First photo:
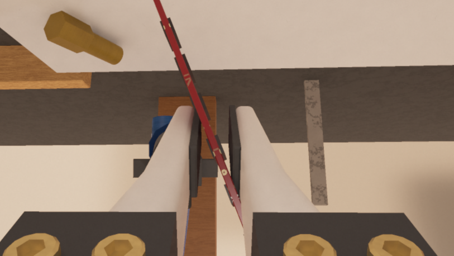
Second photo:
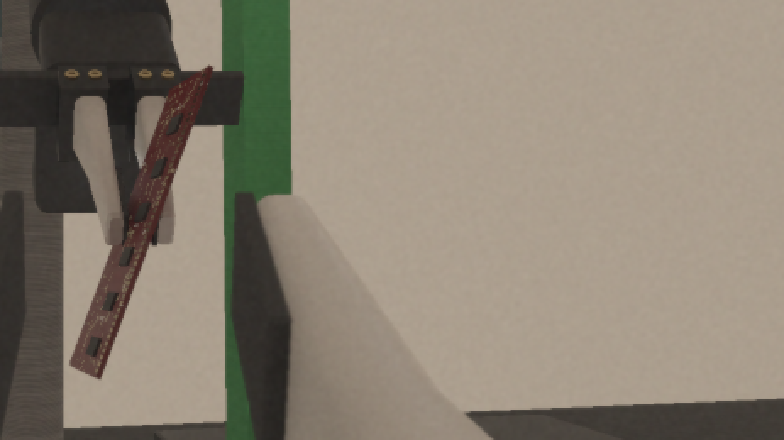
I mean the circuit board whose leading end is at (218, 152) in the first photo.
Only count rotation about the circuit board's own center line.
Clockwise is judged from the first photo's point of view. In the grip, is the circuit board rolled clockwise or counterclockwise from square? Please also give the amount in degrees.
Counterclockwise, 21.6°
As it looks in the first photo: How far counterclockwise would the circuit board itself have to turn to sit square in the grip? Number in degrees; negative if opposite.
-21.6
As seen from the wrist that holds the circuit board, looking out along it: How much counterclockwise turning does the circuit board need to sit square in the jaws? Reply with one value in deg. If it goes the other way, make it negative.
-21.6
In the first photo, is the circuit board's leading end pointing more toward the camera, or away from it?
Away
